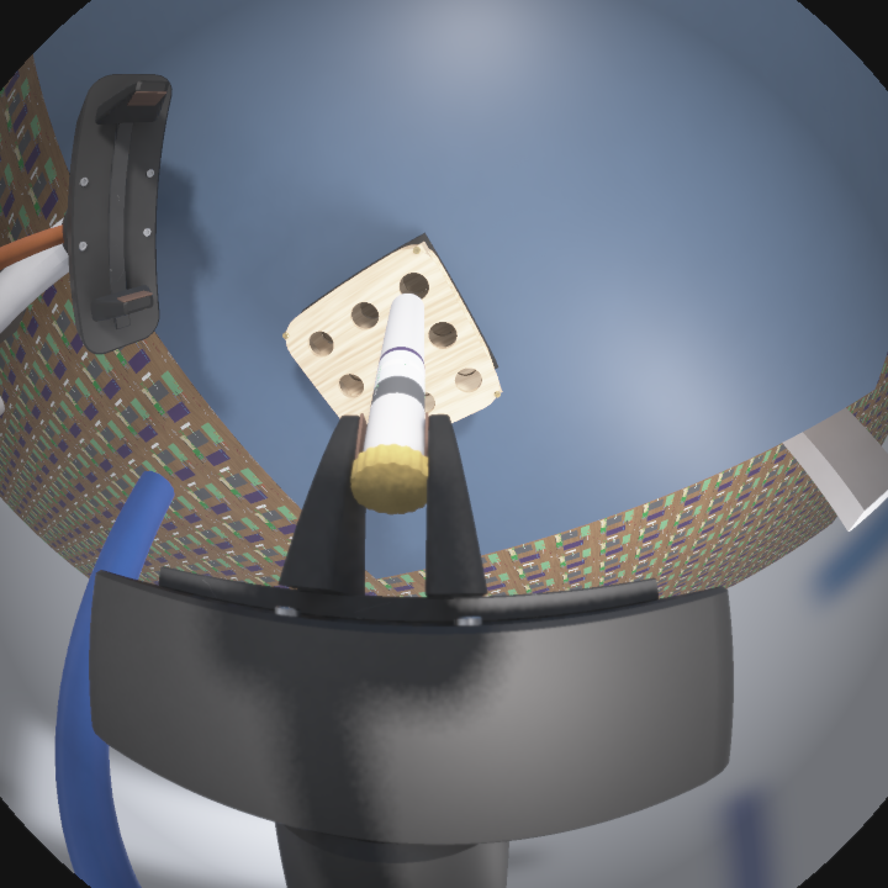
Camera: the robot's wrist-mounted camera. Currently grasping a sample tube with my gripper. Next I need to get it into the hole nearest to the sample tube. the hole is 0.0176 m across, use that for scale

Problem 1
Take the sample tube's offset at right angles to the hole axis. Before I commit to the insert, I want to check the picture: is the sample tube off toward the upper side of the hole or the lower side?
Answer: It's off toward the lower side in the picture.
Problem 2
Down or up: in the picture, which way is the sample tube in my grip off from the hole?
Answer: down
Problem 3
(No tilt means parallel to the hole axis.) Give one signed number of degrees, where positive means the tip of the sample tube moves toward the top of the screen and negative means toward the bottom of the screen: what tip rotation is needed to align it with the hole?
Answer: -10
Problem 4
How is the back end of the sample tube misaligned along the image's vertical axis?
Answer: Tilted down
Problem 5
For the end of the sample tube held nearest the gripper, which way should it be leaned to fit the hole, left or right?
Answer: left
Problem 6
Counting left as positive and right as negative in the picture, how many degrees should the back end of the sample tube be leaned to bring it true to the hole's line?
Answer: 2°
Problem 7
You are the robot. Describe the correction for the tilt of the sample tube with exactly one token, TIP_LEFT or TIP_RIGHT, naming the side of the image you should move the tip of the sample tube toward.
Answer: TIP_RIGHT
